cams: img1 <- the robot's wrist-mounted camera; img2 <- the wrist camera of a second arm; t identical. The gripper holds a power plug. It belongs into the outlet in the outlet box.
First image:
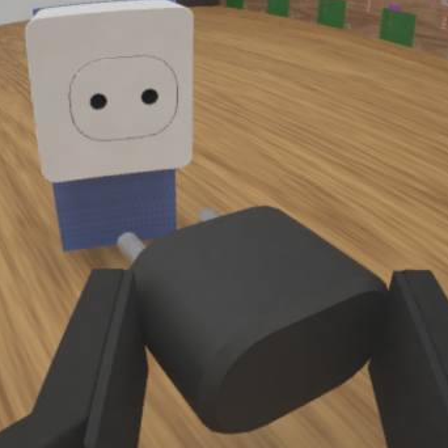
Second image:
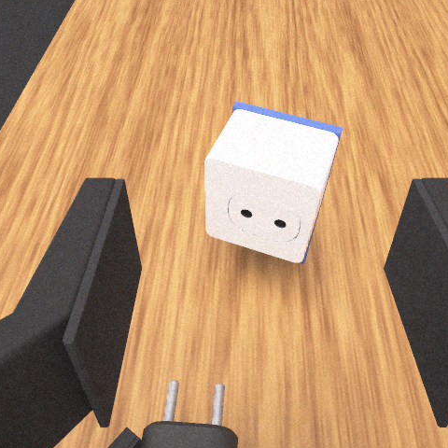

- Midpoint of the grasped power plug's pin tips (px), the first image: [167, 227]
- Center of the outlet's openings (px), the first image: [124, 99]
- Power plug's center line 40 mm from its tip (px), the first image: [279, 333]
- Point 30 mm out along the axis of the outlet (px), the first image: [132, 122]
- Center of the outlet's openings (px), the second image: [263, 218]
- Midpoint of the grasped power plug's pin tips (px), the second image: [197, 383]
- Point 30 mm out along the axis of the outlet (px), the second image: [244, 262]
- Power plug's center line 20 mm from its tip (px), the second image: [190, 434]
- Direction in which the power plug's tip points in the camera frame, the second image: [0.07, -0.74, 0.66]
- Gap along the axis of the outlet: 91.5 mm
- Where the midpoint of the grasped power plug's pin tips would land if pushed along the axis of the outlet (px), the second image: [263, 223]
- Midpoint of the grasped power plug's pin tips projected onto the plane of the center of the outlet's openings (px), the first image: [125, 110]
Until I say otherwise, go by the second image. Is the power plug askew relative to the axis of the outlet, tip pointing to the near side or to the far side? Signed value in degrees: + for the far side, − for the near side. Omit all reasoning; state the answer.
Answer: 4
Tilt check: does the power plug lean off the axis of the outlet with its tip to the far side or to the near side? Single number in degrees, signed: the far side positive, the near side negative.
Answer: 4
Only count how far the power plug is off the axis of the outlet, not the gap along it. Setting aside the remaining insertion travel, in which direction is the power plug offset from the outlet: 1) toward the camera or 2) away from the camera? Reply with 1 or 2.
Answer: 2
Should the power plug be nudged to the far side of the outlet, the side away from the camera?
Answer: No
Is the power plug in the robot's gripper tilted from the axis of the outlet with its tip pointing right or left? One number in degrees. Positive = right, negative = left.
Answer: -16
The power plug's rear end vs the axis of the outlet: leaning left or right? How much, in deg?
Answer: Right, 16°
